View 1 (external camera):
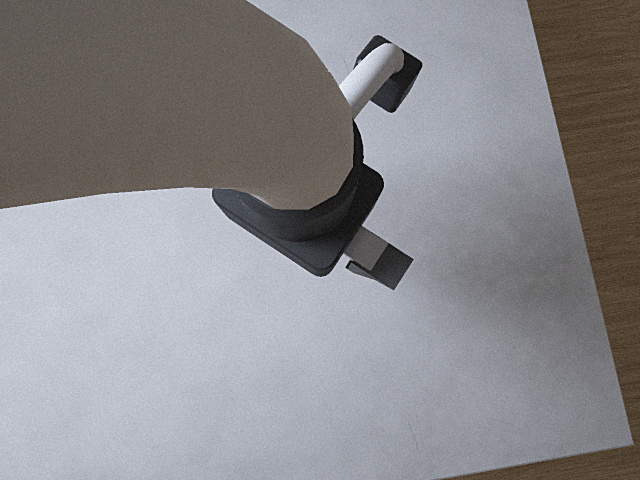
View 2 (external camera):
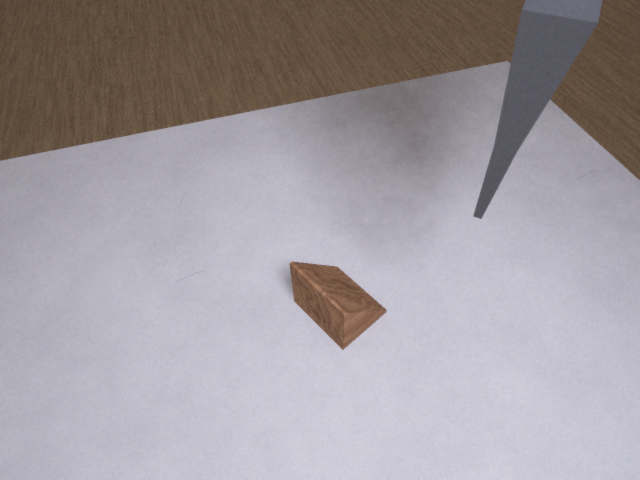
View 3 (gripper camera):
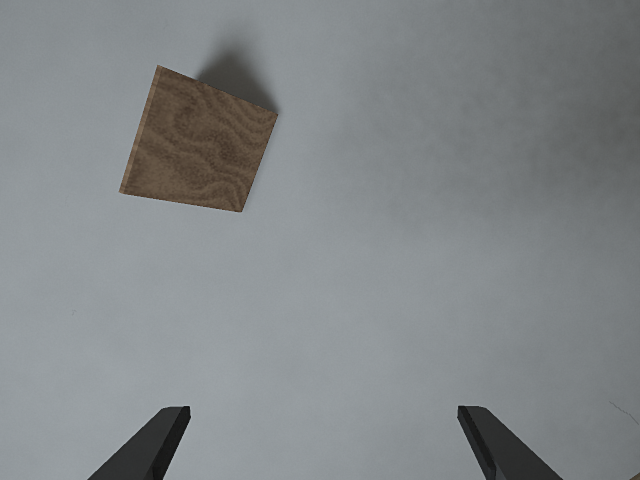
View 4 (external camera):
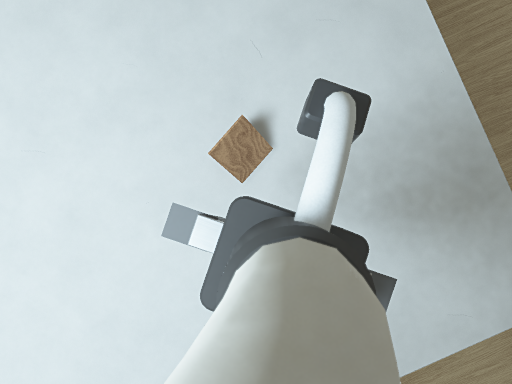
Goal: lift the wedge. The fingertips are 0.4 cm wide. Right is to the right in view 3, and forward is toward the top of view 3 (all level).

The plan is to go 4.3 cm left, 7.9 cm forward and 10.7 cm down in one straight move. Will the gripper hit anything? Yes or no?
Yes
